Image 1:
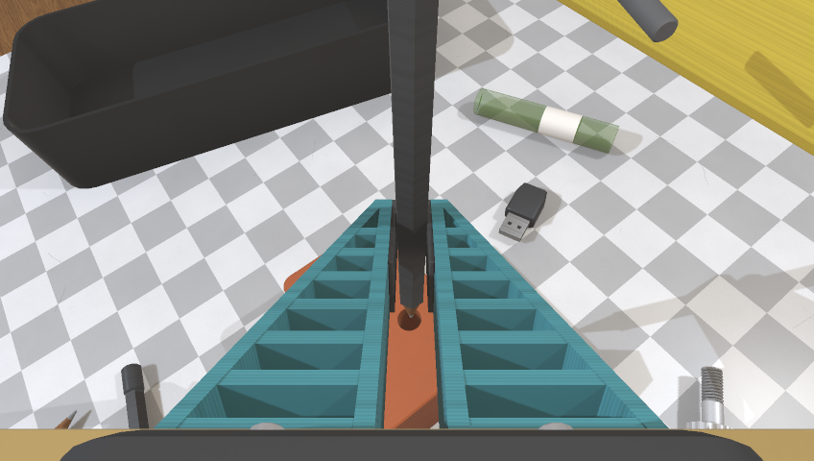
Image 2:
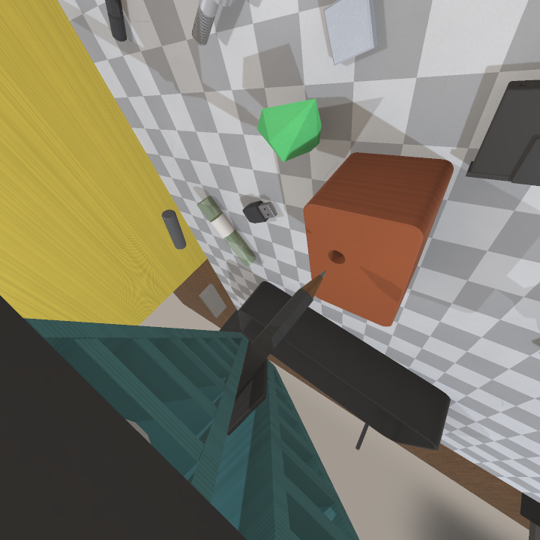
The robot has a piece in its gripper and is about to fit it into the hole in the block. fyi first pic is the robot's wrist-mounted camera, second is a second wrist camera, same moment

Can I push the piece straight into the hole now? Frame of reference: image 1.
Not yet. Tilt the piece's tail end 5° to the left, pivoting on its leading end. Shift the piece 0.8 mm to the left and 4.7 mm away from the viewer. Then slide it straight in.
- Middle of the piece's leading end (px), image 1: (411, 316)
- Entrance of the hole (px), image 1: (409, 319)
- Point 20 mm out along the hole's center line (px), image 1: (404, 298)
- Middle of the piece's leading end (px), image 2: (325, 271)
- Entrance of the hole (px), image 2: (336, 257)
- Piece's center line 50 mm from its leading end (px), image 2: (251, 358)
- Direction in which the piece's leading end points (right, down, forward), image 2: [0.64, -0.65, 0.41]
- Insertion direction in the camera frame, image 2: [0.57, -0.69, 0.45]
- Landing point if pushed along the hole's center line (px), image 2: (338, 251)
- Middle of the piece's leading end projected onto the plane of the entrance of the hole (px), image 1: (414, 330)
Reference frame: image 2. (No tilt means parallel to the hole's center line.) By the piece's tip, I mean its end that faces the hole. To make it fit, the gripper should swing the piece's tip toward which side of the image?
Left
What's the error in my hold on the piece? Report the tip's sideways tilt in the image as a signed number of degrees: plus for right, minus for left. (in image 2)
5°
